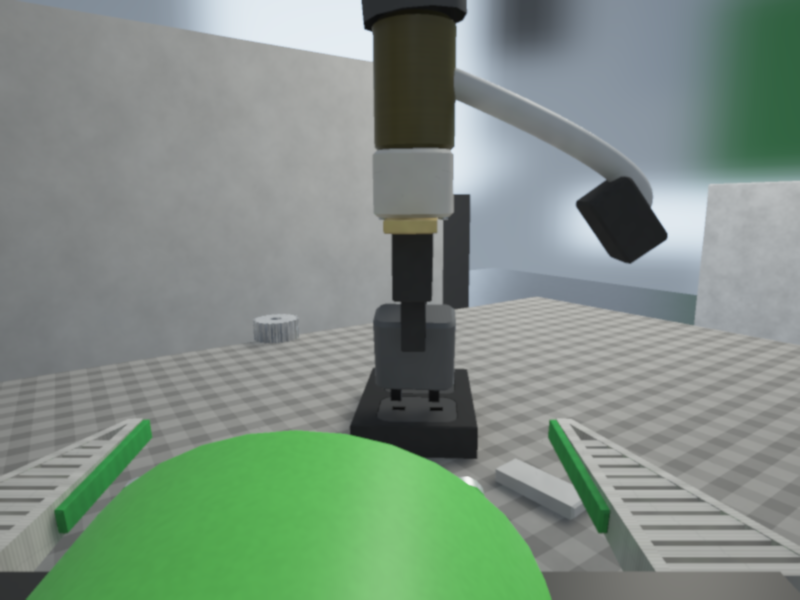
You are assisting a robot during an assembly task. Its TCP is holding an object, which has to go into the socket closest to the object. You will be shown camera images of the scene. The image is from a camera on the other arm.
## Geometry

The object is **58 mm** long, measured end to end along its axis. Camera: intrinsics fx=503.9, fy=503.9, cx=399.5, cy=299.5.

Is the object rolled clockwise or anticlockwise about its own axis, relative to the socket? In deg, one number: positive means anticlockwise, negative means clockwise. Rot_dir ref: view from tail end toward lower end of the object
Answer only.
0.0

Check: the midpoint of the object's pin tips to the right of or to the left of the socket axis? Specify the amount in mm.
left, 1.4 mm

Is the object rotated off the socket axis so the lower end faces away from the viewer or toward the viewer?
away

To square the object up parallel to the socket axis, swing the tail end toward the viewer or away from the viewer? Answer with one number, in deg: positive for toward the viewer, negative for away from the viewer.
-15.0
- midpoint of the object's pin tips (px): (415, 400)
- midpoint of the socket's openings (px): (417, 408)
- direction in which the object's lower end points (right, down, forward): [0.02, 0.90, 0.43]
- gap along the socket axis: 5.3 mm
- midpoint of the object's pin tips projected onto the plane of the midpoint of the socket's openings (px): (415, 408)
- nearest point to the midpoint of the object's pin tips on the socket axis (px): (417, 400)
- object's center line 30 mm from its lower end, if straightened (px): (414, 350)
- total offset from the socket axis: 1.4 mm
